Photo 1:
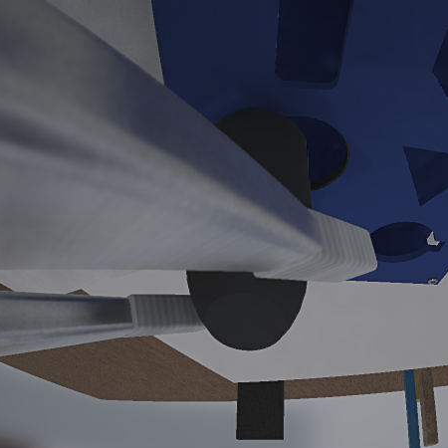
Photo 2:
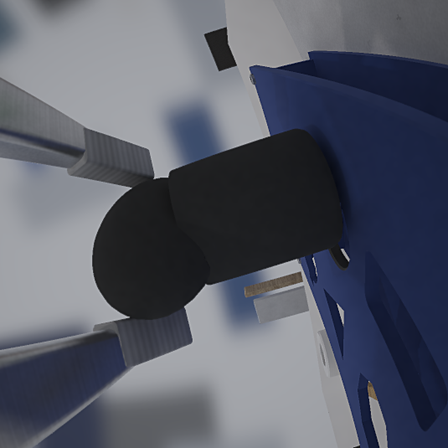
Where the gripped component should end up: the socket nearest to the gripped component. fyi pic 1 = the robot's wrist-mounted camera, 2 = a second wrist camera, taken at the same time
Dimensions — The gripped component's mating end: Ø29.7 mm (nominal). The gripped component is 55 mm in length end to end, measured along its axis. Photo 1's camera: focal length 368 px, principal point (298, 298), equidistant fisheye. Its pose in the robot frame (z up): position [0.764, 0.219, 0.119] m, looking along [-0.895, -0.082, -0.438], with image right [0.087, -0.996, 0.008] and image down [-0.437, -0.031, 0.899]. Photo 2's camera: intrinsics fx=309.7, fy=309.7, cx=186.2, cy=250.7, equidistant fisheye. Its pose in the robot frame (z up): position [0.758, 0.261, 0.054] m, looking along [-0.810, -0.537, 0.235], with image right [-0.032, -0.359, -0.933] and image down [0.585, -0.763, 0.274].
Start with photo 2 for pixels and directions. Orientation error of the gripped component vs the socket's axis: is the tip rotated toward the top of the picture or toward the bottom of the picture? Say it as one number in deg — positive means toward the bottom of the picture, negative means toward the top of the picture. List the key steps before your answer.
Tip at (319, 186)
50 mm back along its center line: (130, 248)
If it were straight, that would be at (129, 244)
The difference has a component of 4.0 px toward the bottom of the picture
At about 3.82 px/mm, that's 4.0 / 3.82 = 1.0 mm
Its rear end leans asin(1.0 / 50) = 1° that way, so its tip points toward the top of the picture
Answer: -1
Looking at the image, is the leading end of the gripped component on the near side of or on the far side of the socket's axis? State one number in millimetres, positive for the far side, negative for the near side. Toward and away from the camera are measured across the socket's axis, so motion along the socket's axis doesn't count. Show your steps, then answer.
Photo 2: tip at (319, 186), socket at (327, 214)
Photo 1: tip at (256, 148), socket at (297, 157)
Let g be the gap along the axis, d the offset away from photo 2's camera, and s the offset downward in photo 2
s ≈ -7.6 mm
In photo 2 it looks 0.0 mm out along the axis: 0.97 g + 0.23 d + 0.01 s = 0.0
In photo 1 it looks -3.1 mm out along the axis: 0.67 g + 0.66 d - 0.33 s = -3.1
Solving: g = 2.8 mm, d = -11.3 mm
Answer: -11.3
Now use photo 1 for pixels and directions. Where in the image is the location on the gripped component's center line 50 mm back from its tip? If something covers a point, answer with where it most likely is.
(246, 304)
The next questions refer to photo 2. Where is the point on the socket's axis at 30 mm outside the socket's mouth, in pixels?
(225, 244)
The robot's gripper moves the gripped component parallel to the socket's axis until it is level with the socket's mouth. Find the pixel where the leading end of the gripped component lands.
(329, 183)
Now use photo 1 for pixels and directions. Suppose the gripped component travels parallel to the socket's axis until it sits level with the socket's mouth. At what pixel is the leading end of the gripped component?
(256, 142)
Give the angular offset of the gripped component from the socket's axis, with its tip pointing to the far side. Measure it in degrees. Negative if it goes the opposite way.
+1
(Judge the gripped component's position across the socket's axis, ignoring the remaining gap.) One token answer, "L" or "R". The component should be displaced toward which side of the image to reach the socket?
R
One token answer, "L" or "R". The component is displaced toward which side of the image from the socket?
L
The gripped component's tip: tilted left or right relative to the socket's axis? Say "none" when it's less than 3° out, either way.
none
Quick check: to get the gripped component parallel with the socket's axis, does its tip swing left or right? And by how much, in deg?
right, 1°
